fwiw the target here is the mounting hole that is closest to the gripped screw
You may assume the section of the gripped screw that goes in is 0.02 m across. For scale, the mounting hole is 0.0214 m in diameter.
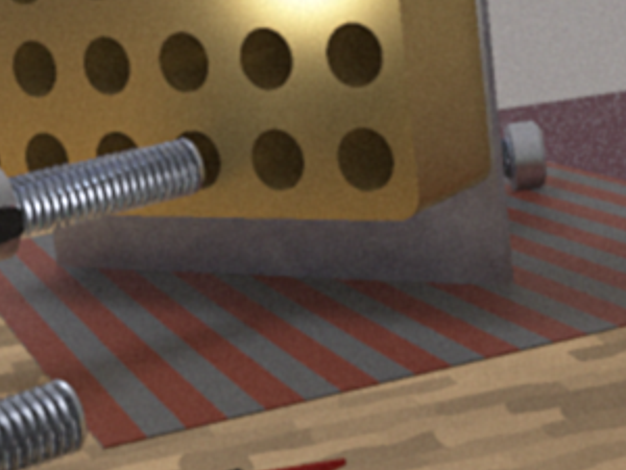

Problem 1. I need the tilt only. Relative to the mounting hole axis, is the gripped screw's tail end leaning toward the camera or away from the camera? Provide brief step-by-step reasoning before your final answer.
If it were straight, the gripped screw would be seen about 39° from end-on
It's seen about 59° from end-on
Its tail end leans 59 - 39 = 20° away from the camera, so its tip points toward the camera
Final answer: away
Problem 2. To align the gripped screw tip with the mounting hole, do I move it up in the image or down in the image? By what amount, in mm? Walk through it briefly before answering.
Tip at (189, 166), mounting hole at (195, 160)
Gap along the axis ≈ 5.6 mm
Pushed straight in, it lands at (198, 163)
Its miss has a component of 3.6 px down in the image
Scale that way ≈ 2.89 px/mm
Offset = 3.6 / 2.89 = 1.2 mm
Final answer: up, 1.2 mm
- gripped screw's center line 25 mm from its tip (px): (125, 181)
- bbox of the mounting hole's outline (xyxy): [170, 130, 220, 190]
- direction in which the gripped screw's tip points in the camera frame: [0.77, -0.18, 0.61]
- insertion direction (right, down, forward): [0.50, -0.17, 0.85]
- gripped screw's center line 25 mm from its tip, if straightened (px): (143, 181)
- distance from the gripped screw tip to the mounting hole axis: 1.6 mm
